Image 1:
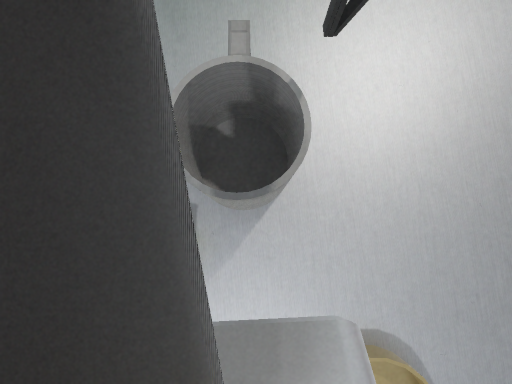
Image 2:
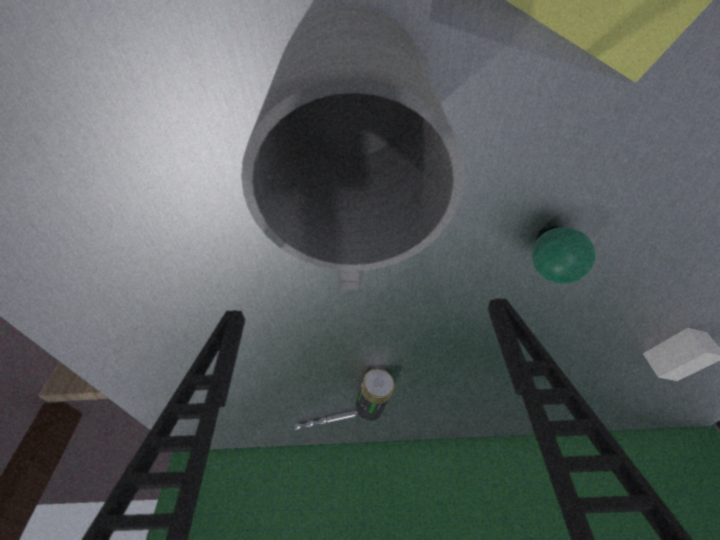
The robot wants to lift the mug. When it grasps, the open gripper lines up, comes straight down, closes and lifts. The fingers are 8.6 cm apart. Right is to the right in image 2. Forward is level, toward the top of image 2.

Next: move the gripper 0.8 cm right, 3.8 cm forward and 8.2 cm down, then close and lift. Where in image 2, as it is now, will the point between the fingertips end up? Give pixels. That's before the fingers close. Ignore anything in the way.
(379, 103)

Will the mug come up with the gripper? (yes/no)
no

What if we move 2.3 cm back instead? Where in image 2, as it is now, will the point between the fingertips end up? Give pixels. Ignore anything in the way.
(365, 344)

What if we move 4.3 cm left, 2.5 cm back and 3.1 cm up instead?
(242, 429)

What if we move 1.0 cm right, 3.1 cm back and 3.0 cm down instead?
(383, 297)

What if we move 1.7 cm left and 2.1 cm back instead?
(321, 342)

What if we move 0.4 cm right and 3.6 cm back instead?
(373, 360)

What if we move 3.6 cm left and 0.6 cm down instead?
(265, 298)

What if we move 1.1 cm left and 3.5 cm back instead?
(338, 360)

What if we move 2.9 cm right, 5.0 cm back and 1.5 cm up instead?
(435, 407)
